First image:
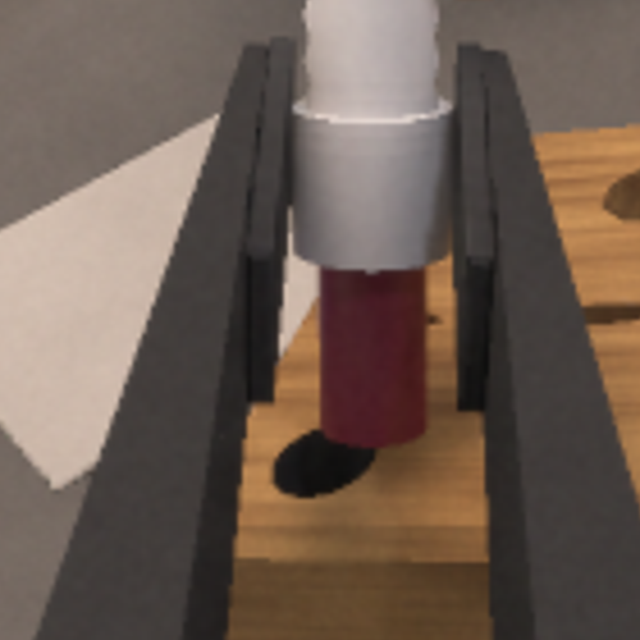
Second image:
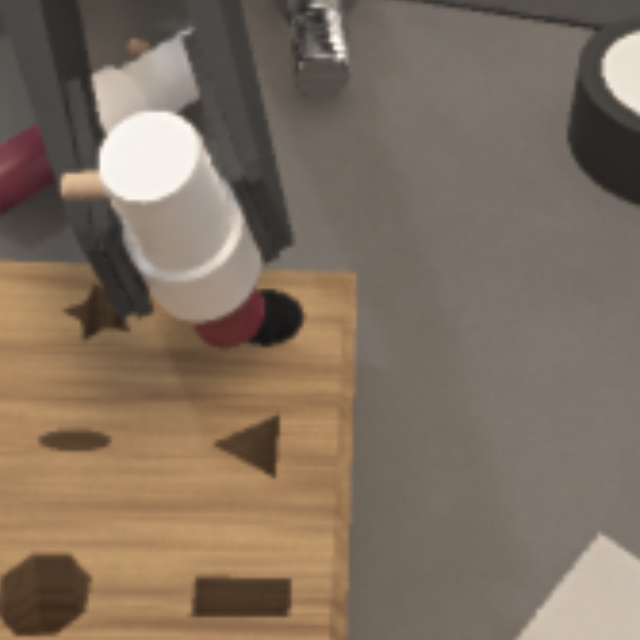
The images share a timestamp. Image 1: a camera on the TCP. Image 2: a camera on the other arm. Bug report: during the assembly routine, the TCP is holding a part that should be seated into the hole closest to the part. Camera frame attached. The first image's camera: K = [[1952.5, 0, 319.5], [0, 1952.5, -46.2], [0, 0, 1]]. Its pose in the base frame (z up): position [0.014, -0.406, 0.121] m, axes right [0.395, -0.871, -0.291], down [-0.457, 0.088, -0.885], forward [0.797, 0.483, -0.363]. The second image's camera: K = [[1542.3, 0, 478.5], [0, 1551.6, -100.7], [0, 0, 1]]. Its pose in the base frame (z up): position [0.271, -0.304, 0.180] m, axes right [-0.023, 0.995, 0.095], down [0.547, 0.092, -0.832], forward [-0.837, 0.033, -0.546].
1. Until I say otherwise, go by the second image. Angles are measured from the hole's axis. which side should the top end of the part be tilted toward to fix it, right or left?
right
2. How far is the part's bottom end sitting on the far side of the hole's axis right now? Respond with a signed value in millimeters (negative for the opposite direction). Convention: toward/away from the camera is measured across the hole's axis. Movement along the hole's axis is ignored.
-1.2
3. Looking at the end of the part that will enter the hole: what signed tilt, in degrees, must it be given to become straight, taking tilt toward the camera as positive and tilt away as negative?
20°
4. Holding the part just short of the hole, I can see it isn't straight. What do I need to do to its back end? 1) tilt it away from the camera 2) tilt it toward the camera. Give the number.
1
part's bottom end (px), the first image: (373,428)
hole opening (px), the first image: (323,460)
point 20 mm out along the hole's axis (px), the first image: (254,271)
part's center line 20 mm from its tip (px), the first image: (372,202)
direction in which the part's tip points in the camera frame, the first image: [0.01, 0.99, 0.11]
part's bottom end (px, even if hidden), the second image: (229,314)
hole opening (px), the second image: (267,317)
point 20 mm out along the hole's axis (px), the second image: (270,207)
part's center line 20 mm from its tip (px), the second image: (198,253)
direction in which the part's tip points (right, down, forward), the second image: [0.05, 0.58, 0.81]
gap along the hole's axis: 2.1 mm
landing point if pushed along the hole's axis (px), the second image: (228,325)
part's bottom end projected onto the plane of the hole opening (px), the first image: (380,448)
